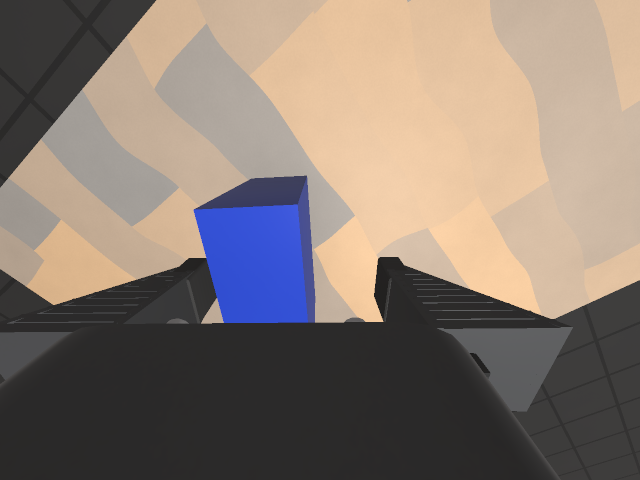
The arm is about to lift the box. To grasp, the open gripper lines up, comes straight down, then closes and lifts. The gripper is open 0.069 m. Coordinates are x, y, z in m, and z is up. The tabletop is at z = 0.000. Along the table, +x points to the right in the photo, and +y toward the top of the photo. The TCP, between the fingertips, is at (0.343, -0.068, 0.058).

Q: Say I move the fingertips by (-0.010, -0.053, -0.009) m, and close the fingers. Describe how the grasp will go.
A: It's held firmly, and lifts cleanly.
